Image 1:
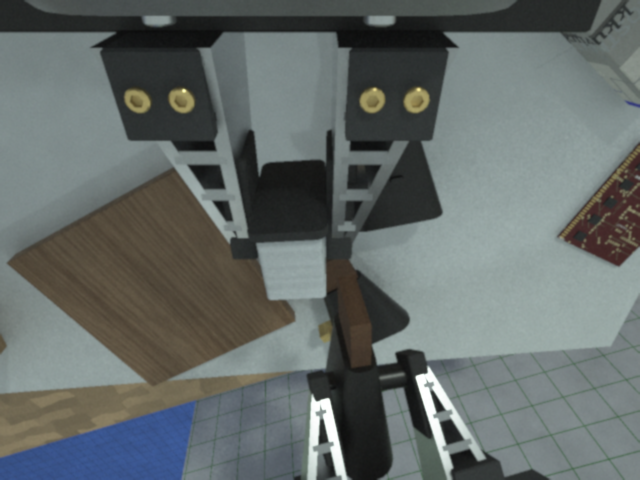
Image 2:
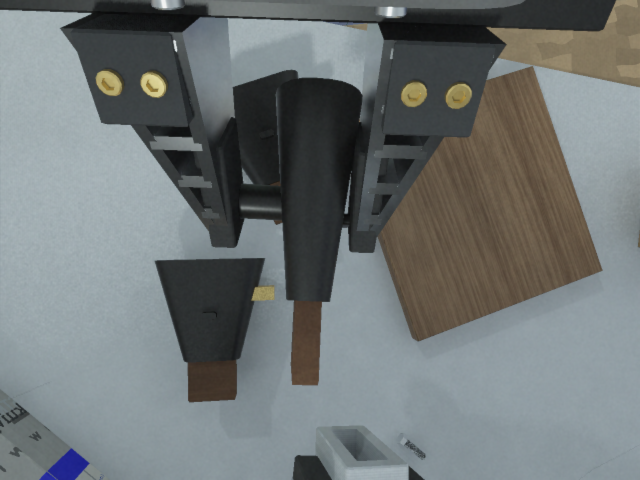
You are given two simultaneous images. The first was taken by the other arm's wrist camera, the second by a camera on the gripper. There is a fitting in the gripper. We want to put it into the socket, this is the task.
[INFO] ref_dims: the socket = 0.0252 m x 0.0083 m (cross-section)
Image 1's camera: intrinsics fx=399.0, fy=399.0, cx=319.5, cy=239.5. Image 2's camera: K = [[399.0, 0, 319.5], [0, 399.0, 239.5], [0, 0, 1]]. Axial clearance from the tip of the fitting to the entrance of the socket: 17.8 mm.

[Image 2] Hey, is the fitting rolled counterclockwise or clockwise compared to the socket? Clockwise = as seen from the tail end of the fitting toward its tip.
Clockwise
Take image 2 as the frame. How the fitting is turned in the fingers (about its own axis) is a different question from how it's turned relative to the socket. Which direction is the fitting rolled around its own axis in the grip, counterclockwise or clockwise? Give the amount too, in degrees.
Counterclockwise, 5°
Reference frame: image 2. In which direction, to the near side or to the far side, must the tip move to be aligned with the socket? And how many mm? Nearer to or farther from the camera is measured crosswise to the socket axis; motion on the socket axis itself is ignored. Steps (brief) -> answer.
Image 2: tip at (303, 376), socket at (356, 443)
Image 1: tip at (353, 298), socket at (299, 259)
Let g be the gap along the axis, d the offset away from image 2's camera, and s the offset to the right in image 2
s ≈ -15.3 mm
In image 2 it looks 15.3 mm out along the axis: 0.96 g + 0.29 d + 0.02 s = 15.3
In image 1 it looks 15.1 mm out along the axis: 0.75 g - 0.65 d + 0.09 s = 15.1
Solving: g = 17.7 mm, d = -4.9 mm
Final answer: Far side, 4.9 mm
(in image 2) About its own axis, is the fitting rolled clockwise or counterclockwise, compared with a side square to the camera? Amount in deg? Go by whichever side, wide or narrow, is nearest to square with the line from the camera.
Counterclockwise, 3°
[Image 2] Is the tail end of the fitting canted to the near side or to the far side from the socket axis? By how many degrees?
Near side, 1°
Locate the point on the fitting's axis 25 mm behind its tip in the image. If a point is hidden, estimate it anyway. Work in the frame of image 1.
(354, 346)
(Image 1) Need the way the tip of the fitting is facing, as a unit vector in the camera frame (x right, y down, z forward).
[-0.07, -0.79, -0.61]
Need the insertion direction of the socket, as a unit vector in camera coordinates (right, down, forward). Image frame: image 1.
[-0.06, -0.78, -0.63]
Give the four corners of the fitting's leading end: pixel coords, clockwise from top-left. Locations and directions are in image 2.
(291, 368), (311, 369), (317, 385), (292, 384)
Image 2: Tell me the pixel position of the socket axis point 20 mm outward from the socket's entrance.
(358, 367)
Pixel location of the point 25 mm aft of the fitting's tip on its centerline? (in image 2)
(307, 284)
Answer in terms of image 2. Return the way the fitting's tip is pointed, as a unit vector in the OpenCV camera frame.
[-0.04, 0.99, -0.14]
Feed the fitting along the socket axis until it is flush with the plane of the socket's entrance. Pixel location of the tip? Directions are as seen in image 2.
(300, 446)
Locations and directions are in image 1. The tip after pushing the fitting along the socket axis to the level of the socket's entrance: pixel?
(352, 258)
